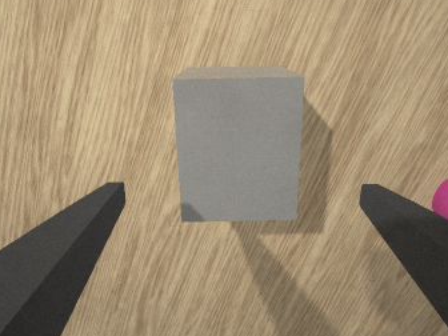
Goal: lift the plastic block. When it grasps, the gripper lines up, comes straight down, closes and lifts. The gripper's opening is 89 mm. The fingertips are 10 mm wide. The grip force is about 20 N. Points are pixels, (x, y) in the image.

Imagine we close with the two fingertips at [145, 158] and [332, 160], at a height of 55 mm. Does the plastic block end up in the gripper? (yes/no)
no
